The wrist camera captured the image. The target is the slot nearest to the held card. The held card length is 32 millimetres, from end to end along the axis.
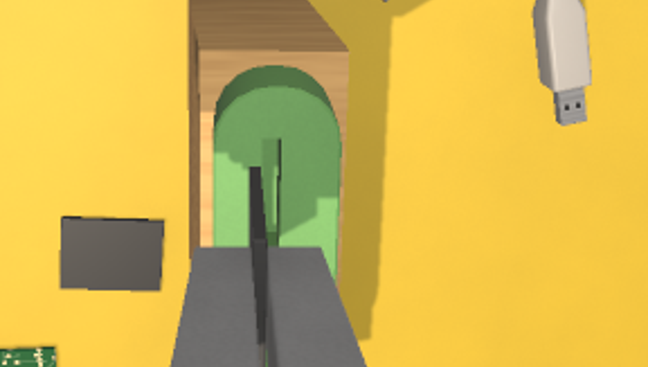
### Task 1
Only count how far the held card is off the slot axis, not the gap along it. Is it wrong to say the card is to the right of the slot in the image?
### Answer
Yes
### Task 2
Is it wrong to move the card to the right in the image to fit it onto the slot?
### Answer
No
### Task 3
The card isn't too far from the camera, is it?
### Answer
No, it isn't.
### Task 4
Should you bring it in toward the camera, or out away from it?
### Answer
Out away from it
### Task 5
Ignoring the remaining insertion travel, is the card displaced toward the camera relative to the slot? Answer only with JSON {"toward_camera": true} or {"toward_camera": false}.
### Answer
{"toward_camera": true}
